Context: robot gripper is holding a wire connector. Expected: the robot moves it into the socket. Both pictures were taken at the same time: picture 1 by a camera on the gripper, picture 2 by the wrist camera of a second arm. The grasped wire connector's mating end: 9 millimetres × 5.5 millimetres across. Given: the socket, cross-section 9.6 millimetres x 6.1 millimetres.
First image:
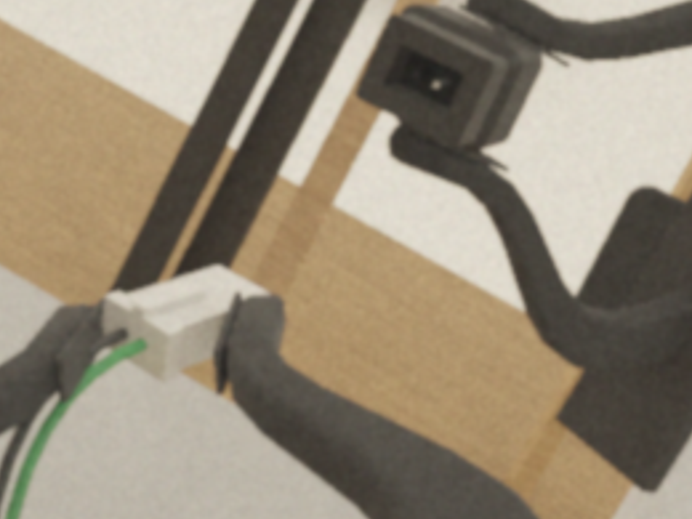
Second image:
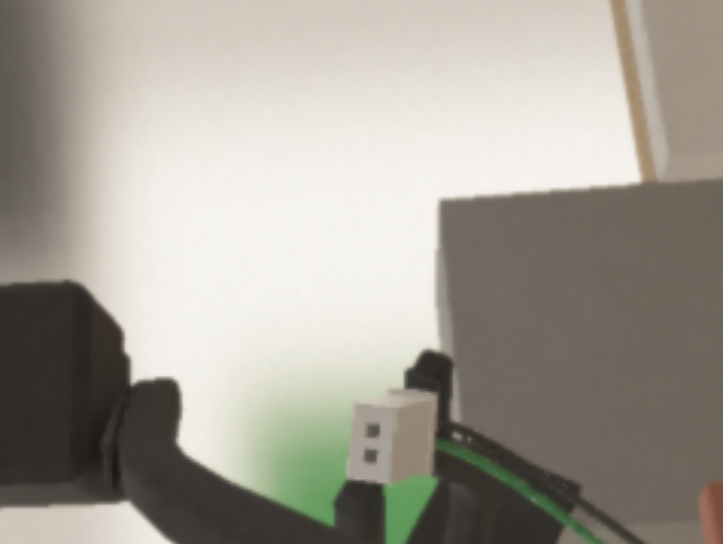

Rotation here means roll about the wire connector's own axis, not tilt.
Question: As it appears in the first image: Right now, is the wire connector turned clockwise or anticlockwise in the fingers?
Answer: clockwise

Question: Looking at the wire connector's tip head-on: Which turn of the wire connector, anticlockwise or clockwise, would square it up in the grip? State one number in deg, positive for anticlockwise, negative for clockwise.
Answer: -16

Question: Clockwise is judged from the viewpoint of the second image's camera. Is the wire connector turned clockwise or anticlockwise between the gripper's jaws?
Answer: anticlockwise
